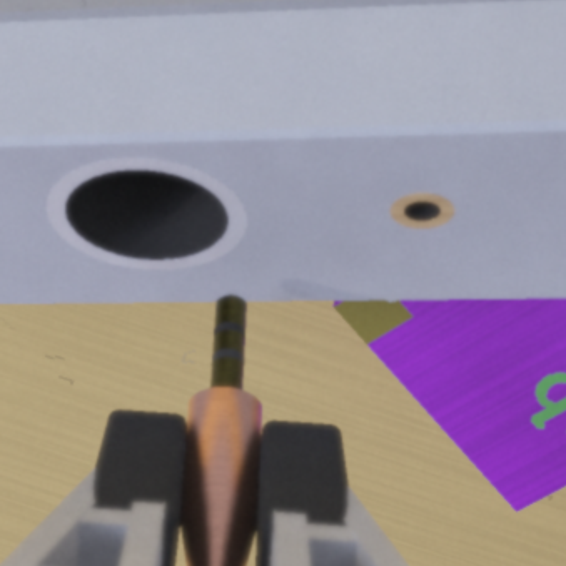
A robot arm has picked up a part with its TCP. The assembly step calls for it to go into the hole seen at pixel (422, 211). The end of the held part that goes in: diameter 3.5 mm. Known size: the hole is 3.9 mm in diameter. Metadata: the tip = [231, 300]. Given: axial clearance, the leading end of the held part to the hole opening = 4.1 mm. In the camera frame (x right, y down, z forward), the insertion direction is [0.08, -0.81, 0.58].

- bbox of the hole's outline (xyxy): [403, 200, 440, 221]
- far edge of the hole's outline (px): [421, 221]
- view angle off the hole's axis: 56 degrees
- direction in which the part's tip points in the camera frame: [0.07, -0.75, 0.65]
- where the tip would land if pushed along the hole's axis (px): [233, 269]
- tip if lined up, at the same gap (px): [422, 243]

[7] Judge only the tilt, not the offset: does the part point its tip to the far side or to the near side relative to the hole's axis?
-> far side

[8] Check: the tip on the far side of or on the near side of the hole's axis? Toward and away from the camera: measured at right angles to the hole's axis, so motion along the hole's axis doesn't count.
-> far side

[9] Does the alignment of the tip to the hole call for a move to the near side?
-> yes
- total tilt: 5 degrees
